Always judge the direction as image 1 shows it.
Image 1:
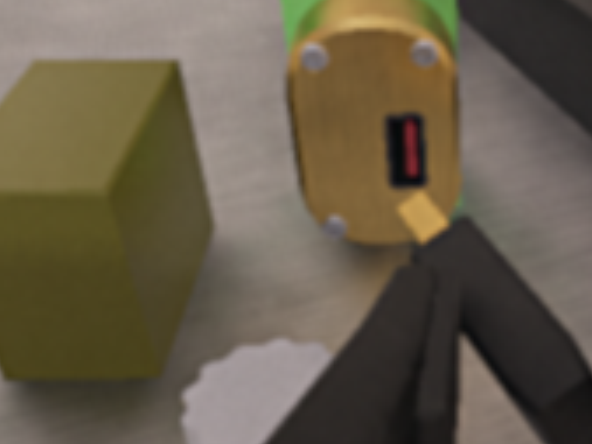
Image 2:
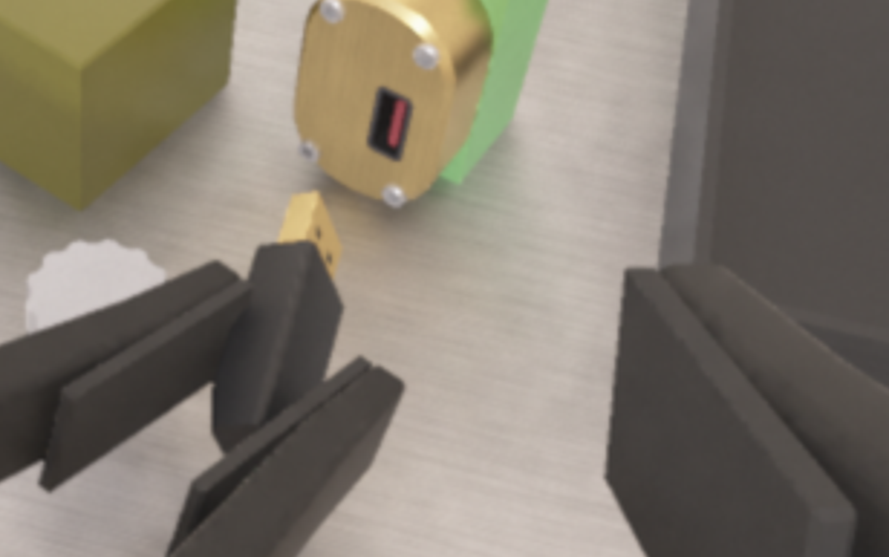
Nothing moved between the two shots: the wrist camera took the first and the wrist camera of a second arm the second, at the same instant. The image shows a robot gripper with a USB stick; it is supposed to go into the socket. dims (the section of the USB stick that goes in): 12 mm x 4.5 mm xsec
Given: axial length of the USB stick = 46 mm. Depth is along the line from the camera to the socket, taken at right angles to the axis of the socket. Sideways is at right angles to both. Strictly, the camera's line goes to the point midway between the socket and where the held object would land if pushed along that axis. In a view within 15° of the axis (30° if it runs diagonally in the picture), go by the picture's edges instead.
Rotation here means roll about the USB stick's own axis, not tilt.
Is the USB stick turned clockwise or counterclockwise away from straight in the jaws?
Counterclockwise
